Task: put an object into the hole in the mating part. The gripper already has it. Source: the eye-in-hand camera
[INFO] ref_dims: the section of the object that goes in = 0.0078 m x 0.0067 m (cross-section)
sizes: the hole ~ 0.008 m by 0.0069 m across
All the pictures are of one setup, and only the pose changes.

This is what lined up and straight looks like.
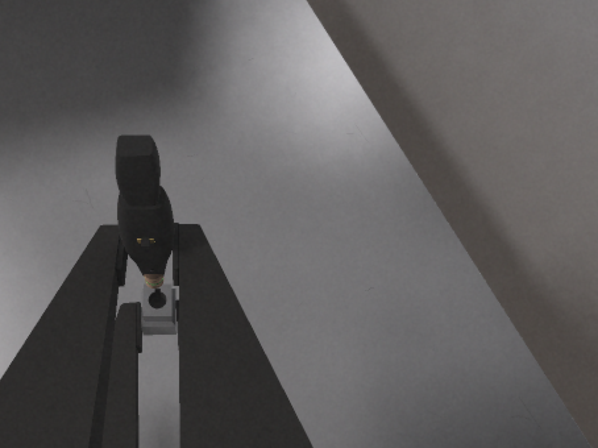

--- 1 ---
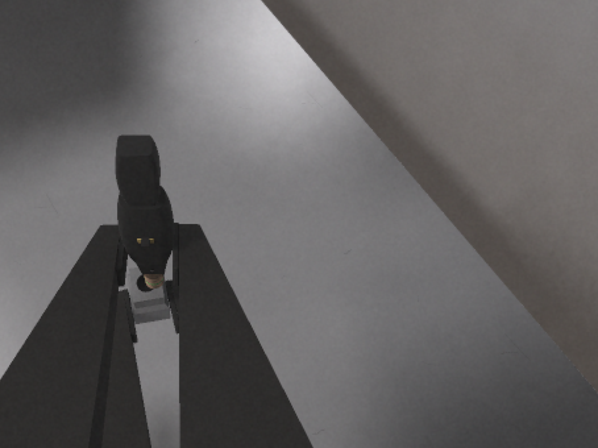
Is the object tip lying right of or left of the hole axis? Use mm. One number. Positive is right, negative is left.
3.1
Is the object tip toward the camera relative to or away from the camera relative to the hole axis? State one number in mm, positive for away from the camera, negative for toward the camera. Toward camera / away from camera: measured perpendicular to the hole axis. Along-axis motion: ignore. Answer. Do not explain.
-1.7
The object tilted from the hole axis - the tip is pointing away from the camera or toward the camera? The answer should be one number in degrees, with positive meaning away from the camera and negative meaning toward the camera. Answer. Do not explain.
0
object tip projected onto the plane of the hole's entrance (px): (155, 285)

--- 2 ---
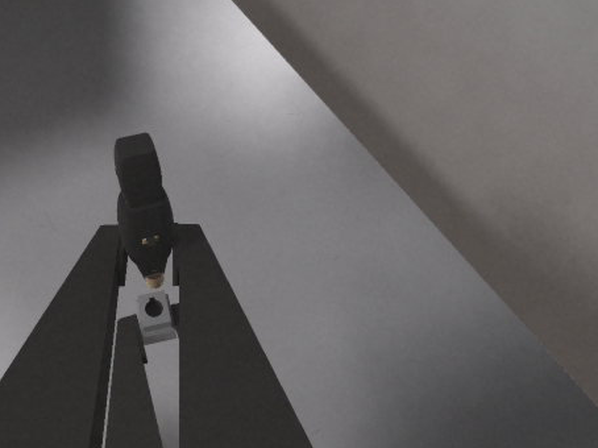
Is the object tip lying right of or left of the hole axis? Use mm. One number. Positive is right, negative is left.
1.9
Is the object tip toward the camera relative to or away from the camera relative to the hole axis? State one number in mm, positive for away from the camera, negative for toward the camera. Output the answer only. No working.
1.9
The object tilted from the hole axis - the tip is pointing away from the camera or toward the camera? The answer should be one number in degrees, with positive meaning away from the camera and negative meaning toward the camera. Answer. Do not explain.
0
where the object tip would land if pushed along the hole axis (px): (157, 303)

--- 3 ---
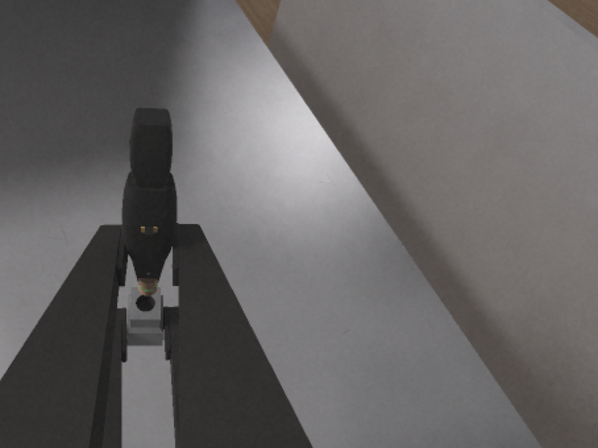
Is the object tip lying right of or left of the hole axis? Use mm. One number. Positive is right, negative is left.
0.7
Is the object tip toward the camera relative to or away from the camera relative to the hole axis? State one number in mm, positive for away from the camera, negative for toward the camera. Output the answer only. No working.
-1.5
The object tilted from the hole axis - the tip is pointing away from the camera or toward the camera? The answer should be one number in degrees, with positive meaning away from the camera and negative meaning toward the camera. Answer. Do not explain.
0
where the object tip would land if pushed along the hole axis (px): (147, 306)

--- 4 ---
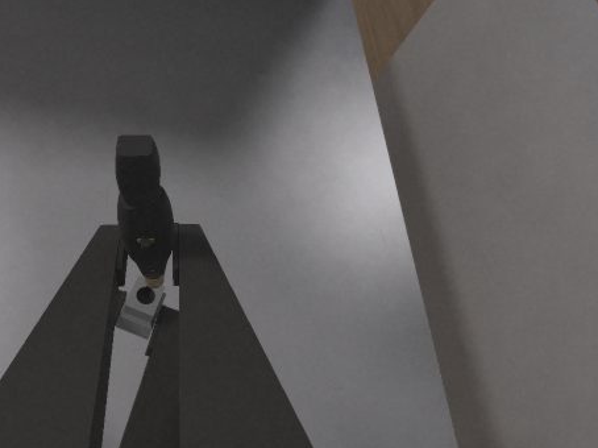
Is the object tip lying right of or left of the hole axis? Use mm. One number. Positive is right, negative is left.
1.3
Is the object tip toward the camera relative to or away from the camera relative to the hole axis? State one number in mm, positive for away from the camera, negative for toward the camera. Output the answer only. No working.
0.4
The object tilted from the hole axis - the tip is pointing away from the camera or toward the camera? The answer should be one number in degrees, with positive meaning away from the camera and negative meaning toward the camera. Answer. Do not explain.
7
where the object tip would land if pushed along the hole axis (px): (149, 295)

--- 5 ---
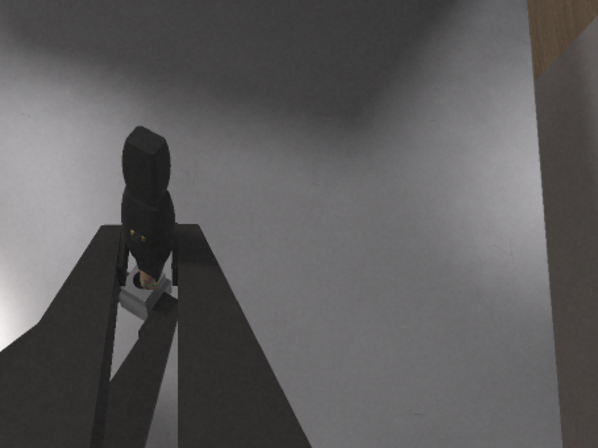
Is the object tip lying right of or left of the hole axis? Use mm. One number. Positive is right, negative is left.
2.5
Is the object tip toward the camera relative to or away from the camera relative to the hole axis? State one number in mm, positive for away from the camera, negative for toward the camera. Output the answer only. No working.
-4.2
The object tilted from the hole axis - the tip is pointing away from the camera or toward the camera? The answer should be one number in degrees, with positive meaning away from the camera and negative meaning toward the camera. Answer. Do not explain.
-1
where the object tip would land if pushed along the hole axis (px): (151, 289)

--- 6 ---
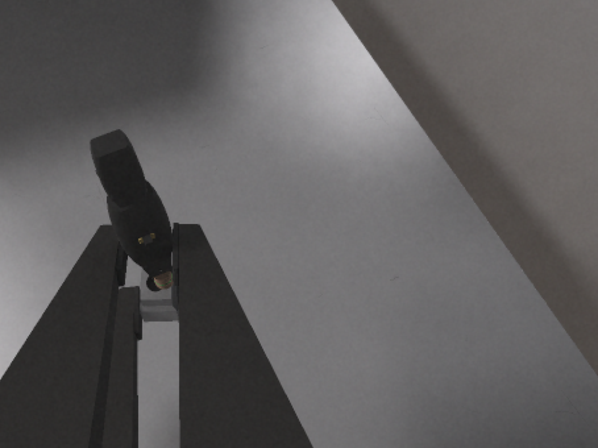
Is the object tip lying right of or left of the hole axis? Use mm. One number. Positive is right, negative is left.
3.2
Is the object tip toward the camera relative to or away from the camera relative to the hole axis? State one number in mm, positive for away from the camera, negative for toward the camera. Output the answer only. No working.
-3.0
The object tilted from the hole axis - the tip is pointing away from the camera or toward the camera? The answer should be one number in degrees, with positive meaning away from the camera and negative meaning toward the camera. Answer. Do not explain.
-1
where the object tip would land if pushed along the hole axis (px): (166, 287)

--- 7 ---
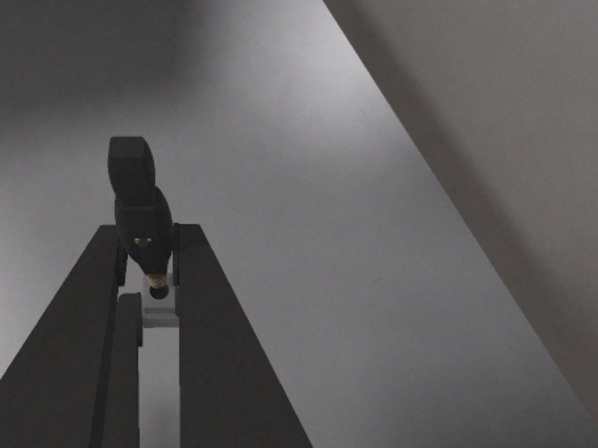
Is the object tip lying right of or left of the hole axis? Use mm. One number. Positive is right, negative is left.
0.0
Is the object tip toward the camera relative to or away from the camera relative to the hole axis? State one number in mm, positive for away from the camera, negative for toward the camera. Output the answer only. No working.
1.5
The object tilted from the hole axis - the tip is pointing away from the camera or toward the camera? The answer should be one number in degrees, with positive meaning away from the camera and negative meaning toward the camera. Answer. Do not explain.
-1
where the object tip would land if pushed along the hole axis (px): (158, 286)
